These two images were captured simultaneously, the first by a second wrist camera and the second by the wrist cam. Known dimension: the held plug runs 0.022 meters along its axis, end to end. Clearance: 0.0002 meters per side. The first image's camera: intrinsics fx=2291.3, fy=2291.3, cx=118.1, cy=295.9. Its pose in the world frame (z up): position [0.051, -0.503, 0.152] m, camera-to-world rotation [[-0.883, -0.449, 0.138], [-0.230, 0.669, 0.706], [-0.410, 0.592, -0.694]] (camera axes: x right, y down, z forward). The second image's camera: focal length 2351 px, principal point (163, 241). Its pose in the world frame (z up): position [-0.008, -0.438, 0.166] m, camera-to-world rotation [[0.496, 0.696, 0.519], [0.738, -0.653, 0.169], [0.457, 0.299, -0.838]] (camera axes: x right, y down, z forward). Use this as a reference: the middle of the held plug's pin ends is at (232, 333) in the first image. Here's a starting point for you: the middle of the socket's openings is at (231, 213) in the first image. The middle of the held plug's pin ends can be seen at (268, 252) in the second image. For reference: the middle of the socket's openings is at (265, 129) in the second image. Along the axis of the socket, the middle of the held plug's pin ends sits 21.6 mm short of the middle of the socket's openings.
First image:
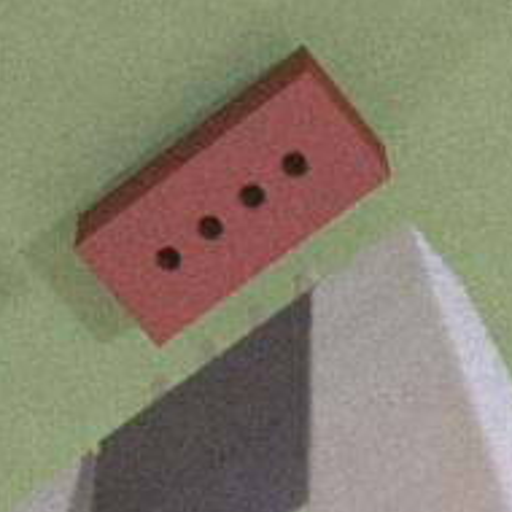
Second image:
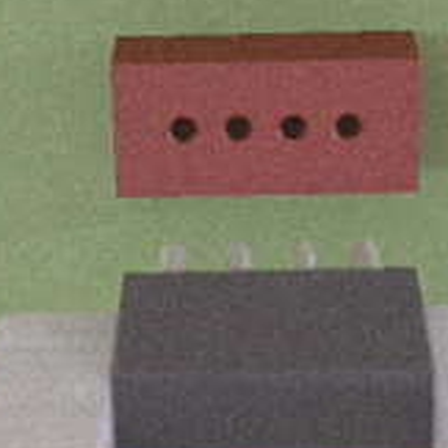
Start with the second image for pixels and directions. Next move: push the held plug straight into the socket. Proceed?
Yes. It's lined up and straight, so push it straight in.

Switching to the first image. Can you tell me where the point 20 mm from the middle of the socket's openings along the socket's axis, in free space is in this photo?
(234, 324)

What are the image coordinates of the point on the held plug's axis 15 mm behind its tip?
(236, 443)

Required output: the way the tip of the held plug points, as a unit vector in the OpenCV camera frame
[0.04, -0.36, 0.93]

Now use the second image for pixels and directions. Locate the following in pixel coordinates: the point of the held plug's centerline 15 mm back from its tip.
(271, 360)

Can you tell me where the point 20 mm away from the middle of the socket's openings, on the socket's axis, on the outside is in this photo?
(267, 239)

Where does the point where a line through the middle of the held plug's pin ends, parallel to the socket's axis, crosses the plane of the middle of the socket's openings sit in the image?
(266, 131)

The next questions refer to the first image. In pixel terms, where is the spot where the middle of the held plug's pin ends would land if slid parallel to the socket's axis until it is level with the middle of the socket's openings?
(229, 211)
